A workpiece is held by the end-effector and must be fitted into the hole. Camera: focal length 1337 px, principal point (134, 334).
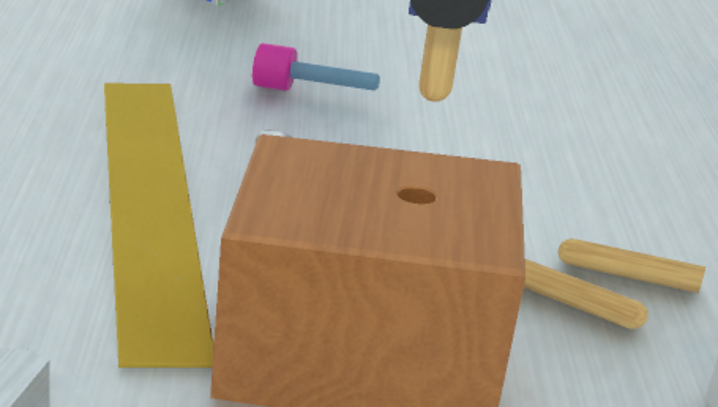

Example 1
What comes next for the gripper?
It's lined up and straight, so push it straight in.
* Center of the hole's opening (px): (417, 194)
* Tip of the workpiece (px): (433, 100)
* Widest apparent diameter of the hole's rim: 38 px
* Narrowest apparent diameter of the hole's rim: 16 px
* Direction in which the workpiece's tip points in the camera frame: [-0.03, 0.85, 0.53]
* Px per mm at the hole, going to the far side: 2.1
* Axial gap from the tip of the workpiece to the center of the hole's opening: 2.08 cm
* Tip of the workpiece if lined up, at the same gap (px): (431, 100)
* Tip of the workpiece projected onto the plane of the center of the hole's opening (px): (418, 194)
